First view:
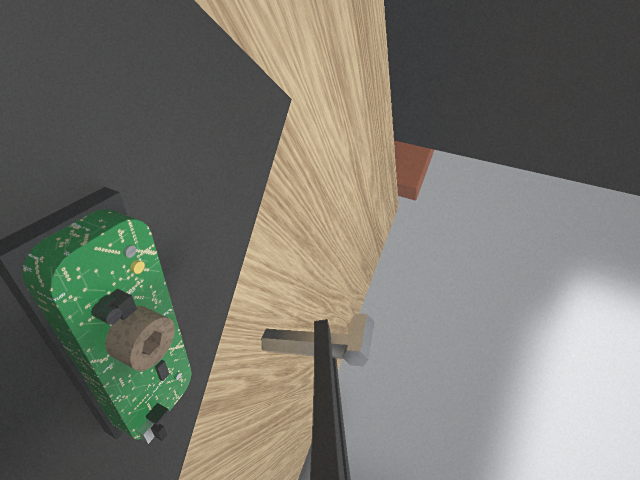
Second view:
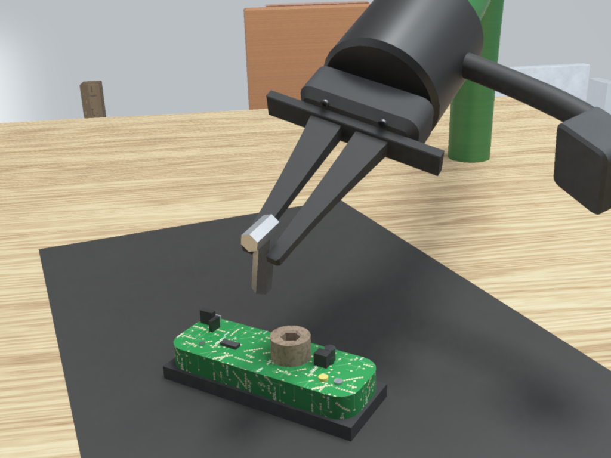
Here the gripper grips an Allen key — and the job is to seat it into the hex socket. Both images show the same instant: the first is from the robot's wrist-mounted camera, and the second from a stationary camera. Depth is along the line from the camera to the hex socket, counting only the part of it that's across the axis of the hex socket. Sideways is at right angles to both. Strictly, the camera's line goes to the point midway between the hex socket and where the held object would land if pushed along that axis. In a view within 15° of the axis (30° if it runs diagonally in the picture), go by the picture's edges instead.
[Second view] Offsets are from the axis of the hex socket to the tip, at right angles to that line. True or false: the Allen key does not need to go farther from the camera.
False
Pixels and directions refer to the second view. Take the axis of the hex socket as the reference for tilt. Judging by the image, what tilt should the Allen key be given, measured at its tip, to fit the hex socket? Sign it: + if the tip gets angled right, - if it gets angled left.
5°
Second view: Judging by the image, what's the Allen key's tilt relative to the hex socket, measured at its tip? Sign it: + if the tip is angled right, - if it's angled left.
-5°
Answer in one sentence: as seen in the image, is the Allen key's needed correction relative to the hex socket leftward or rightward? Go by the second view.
Its needed correction is rightward.
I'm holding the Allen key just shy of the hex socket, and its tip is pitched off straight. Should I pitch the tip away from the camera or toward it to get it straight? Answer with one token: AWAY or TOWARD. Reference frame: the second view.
TOWARD
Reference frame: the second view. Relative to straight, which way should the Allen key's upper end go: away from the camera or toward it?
Its upper end should go away from the camera.
